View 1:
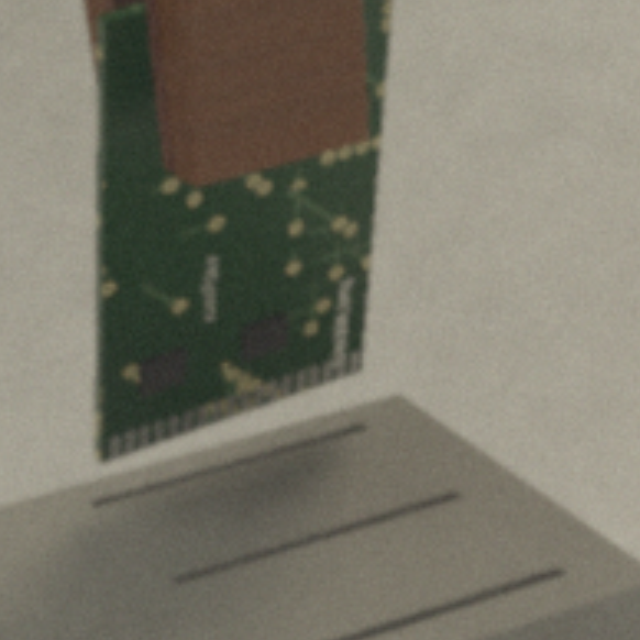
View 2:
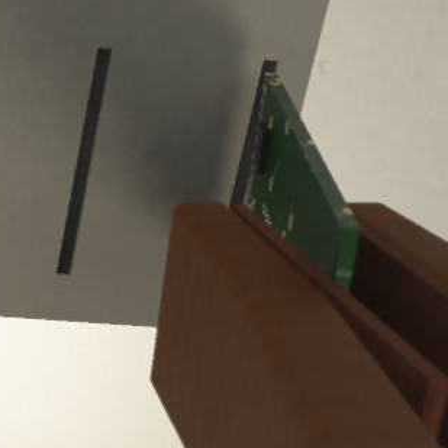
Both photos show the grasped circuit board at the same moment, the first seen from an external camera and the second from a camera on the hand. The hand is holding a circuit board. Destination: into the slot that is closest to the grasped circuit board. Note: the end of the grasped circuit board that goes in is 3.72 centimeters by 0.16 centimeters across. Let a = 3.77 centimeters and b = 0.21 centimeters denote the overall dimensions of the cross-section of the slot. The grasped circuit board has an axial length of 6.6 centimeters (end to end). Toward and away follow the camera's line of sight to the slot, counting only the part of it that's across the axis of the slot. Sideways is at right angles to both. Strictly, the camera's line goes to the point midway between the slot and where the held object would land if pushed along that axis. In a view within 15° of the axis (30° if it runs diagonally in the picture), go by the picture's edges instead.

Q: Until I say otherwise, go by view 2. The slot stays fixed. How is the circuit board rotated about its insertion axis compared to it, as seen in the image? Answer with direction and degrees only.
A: counterclockwise 4 degrees

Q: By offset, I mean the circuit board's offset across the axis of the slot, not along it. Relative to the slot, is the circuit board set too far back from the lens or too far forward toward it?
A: Too far forward toward the lens, 2 mm.

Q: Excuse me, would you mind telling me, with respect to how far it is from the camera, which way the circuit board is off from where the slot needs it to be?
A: Too near the camera

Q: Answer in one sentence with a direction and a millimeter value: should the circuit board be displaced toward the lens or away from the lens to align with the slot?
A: It should be displaced 2 mm away from the lens.

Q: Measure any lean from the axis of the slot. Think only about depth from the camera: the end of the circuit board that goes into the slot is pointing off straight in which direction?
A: Away from the camera
